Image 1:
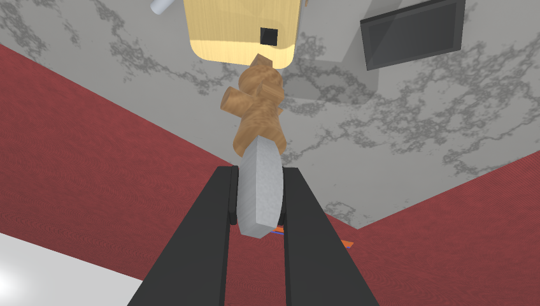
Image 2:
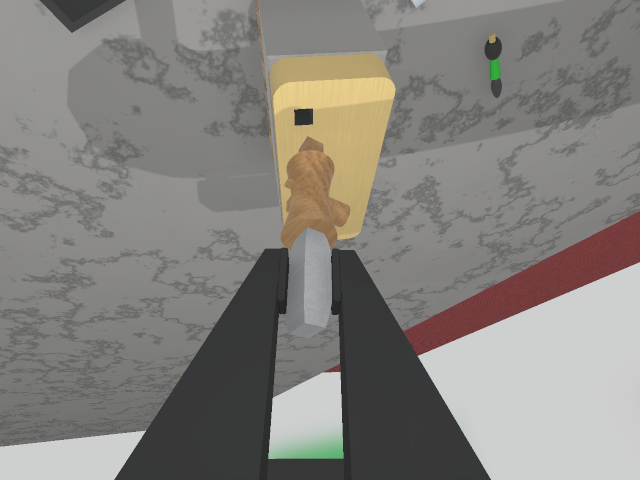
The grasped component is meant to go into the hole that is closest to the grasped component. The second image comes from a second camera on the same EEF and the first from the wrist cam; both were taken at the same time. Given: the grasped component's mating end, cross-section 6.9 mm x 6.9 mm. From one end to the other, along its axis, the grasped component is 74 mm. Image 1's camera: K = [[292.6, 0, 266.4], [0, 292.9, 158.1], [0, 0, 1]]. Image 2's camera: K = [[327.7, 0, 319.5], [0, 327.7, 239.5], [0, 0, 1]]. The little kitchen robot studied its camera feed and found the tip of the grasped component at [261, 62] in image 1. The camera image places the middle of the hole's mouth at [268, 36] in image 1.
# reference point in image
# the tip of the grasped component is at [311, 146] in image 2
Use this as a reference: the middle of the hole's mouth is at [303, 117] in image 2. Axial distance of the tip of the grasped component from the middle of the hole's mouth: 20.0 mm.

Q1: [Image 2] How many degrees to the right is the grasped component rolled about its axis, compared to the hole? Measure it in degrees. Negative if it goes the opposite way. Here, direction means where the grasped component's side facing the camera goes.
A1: 29.2
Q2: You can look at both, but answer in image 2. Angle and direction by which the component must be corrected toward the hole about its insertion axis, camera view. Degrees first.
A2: 29.2° counterclockwise
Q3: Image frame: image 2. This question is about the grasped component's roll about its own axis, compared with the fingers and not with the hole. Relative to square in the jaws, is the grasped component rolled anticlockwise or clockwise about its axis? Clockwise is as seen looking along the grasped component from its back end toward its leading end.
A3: clockwise
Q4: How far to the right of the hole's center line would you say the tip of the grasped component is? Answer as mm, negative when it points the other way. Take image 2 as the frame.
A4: 0
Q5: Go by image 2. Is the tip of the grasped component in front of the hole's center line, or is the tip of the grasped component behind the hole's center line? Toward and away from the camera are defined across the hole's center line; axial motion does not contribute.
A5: in front
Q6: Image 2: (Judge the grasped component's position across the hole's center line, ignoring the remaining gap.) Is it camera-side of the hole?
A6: Yes.
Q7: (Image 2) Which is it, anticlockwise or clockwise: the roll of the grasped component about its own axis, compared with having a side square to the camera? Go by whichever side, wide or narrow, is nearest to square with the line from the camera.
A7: clockwise
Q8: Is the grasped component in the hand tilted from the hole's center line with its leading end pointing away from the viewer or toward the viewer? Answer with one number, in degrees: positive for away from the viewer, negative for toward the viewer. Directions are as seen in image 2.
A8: 5.3
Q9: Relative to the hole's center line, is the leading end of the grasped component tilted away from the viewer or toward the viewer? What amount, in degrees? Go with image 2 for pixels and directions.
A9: away, 5.3°
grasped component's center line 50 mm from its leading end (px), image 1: [259, 159]
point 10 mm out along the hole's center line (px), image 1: [265, 47]
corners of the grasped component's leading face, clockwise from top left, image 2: [307, 135], [323, 143], [314, 156], [298, 148]
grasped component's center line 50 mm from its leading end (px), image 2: [308, 252]
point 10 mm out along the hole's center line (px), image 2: [307, 132]
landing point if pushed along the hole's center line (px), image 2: [303, 114]
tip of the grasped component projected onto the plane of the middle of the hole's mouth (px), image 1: [268, 39]
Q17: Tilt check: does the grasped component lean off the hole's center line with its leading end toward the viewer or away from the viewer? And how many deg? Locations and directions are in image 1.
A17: toward, 1.0°
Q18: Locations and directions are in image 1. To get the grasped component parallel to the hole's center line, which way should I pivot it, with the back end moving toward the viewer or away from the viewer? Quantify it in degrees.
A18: toward, 1.0°
